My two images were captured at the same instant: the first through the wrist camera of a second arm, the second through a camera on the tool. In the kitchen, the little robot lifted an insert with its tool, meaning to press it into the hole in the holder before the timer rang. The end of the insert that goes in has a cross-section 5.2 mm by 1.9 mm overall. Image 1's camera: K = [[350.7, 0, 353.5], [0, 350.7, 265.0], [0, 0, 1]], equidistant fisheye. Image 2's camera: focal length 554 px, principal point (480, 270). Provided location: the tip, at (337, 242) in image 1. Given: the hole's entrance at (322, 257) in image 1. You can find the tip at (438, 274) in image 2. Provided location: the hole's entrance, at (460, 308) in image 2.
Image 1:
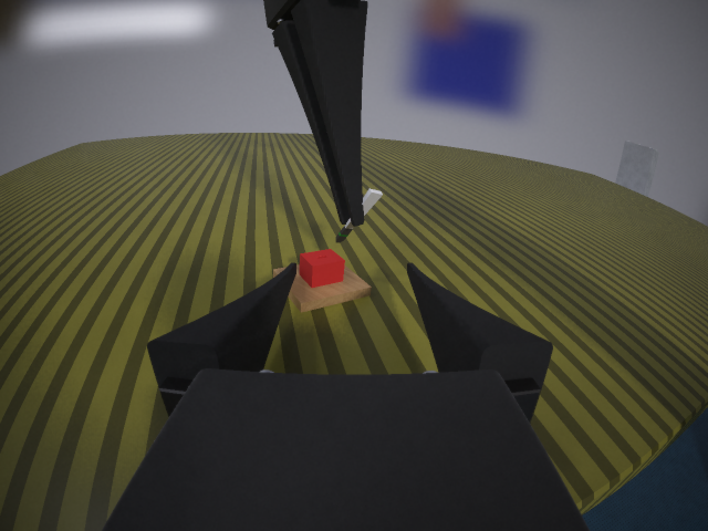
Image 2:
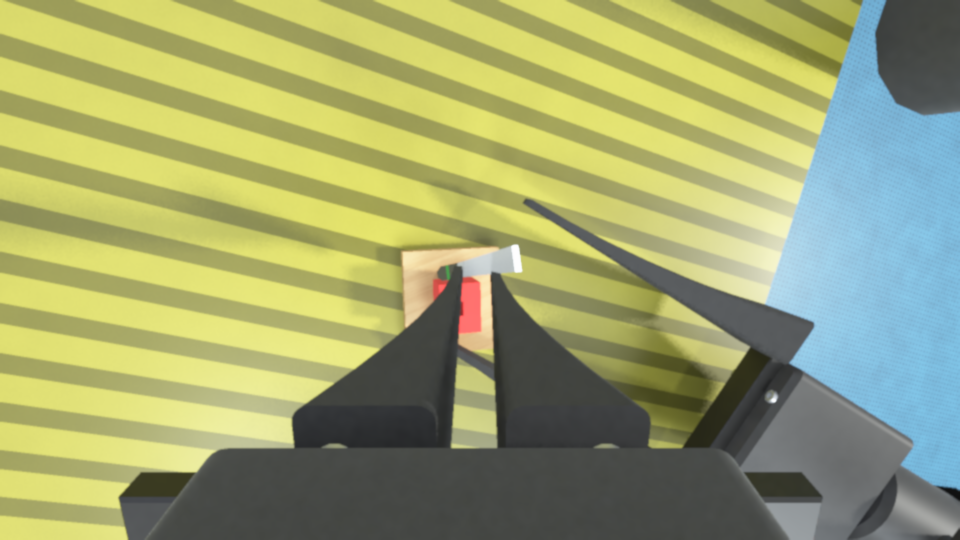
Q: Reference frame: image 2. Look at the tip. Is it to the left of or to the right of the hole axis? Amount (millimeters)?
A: Left, 9 mm
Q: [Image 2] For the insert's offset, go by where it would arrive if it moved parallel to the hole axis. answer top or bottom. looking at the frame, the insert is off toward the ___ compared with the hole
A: top
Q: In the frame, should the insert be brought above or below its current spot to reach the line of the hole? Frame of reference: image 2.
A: Below
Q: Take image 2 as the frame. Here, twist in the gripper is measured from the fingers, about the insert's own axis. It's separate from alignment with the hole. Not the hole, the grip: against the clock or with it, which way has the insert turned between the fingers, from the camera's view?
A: against
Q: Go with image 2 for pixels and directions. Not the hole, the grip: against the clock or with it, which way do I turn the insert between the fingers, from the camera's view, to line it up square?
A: with
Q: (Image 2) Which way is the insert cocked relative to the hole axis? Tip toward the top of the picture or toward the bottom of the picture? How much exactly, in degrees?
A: Down, 14.0°
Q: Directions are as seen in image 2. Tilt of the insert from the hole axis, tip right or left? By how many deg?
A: Left, 26.8°
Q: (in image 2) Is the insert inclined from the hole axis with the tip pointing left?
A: Yes
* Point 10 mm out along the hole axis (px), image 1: (323, 239)
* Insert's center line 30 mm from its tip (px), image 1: (365, 205)
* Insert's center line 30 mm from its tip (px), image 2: (494, 263)
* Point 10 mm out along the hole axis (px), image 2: (467, 314)
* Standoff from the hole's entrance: 3 mm
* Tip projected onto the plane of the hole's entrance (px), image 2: (436, 273)
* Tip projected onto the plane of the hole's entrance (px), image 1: (336, 247)
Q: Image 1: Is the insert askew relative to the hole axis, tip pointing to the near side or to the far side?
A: Far side
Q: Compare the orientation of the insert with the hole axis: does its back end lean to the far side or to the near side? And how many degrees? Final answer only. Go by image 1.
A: Near side, 17.7°
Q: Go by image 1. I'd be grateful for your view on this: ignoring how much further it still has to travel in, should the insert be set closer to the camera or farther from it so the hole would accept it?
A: closer
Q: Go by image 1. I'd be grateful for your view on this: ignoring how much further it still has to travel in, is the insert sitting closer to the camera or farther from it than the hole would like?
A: farther
